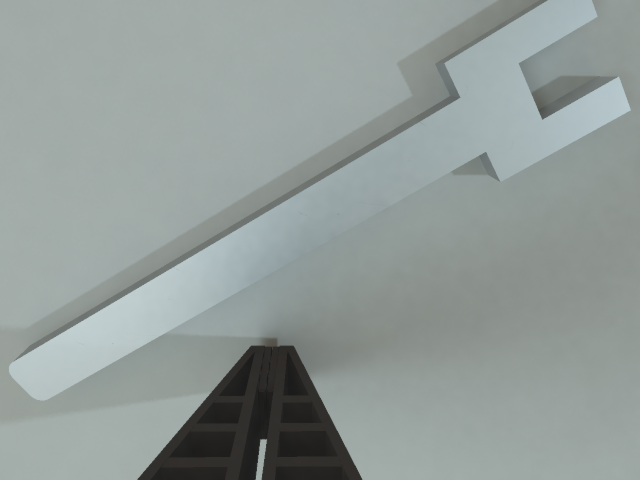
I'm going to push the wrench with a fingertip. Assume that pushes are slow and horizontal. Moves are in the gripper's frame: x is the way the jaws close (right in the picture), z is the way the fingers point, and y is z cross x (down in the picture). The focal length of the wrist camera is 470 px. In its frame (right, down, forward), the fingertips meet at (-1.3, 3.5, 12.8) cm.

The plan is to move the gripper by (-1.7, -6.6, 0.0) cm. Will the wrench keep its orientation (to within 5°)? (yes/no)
no

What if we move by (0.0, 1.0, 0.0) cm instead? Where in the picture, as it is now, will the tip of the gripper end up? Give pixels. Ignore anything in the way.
(273, 400)
